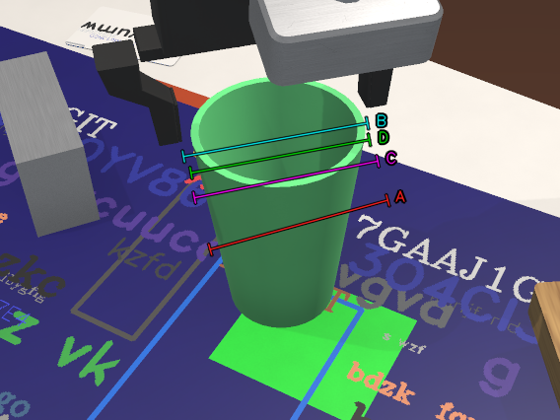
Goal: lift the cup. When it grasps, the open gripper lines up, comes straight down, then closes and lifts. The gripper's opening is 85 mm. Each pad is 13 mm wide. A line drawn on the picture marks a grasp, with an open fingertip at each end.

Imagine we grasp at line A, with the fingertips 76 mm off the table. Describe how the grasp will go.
It slips out as the fingers close.
